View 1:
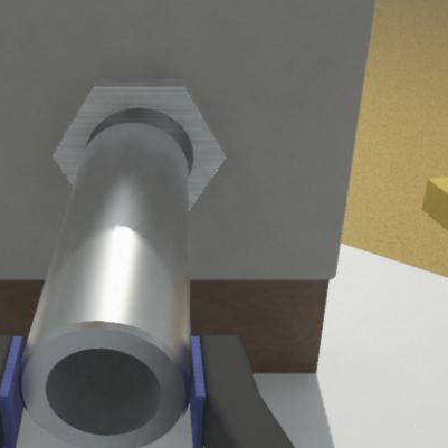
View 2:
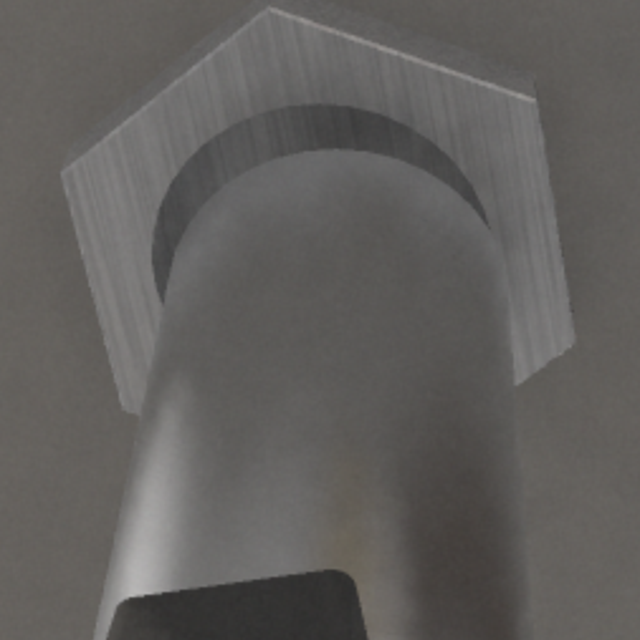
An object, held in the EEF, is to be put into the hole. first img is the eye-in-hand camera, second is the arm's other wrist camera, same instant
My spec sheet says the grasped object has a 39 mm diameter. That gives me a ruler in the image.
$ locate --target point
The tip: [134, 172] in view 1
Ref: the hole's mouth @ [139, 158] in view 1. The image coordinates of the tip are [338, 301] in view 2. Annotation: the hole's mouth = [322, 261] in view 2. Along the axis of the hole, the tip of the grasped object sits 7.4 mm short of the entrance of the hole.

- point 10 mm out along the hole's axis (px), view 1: [139, 170]
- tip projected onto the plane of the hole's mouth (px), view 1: [134, 162]
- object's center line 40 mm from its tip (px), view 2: [325, 505]
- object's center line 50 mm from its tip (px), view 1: [123, 252]
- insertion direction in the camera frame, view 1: [0.00, -0.43, 0.90]

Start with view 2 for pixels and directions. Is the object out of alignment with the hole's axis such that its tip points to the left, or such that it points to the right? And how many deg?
left, 1 deg
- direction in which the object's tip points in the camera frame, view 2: [-0.01, -0.47, 0.88]
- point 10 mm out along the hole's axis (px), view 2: [318, 300]
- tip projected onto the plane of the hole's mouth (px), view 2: [341, 272]

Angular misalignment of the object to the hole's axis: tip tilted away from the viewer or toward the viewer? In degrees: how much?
toward, 3 deg

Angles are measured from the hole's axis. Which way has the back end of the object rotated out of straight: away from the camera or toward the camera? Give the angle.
Away from the camera, 3°

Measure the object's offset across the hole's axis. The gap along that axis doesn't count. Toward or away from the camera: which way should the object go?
Toward the camera

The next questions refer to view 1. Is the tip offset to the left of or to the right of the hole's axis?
left

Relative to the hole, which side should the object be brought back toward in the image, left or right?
Right

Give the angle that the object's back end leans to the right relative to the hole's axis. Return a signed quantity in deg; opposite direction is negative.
-3

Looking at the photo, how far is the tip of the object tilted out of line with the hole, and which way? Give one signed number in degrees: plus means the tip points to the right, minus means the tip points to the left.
3°
